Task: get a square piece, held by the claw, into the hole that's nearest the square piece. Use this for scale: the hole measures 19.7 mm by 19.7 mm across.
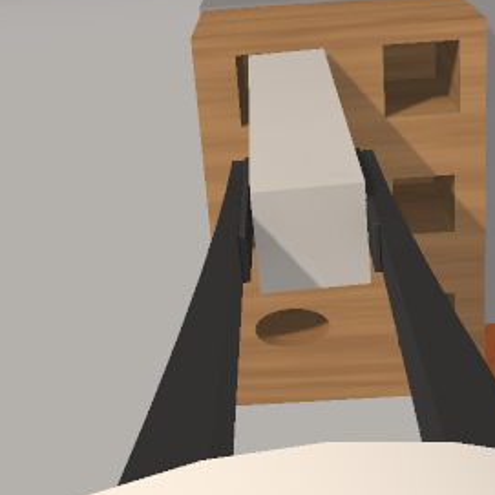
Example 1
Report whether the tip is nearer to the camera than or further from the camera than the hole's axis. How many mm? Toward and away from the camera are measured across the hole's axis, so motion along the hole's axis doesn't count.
nearer, 0.8 mm
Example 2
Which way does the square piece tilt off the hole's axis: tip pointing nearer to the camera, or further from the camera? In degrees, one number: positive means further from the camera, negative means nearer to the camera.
-2
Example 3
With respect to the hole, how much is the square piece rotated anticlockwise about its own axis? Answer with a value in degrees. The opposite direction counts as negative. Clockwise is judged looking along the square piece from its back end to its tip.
1
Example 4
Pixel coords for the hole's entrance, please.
(275, 89)
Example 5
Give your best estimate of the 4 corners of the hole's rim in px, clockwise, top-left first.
(235, 55), (310, 50), (314, 122), (241, 127)
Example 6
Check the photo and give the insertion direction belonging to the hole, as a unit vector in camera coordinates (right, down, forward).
[0.01, -0.32, 0.95]
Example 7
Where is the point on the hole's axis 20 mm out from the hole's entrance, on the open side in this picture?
(275, 111)
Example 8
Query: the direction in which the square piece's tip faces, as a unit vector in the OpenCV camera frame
[-0.03, -0.35, 0.94]
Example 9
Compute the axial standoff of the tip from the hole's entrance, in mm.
1.7 mm
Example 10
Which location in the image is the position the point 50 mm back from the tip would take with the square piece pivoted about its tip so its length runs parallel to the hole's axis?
(292, 151)
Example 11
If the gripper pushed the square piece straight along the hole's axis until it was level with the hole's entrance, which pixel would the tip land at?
(289, 86)
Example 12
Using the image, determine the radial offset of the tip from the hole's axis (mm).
3.7 mm
